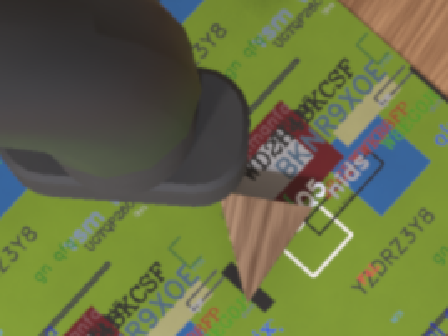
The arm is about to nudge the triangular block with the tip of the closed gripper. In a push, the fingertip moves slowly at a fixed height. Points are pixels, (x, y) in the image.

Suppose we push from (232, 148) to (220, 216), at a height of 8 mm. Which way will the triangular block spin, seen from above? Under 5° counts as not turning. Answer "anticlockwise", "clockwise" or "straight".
anticlockwise
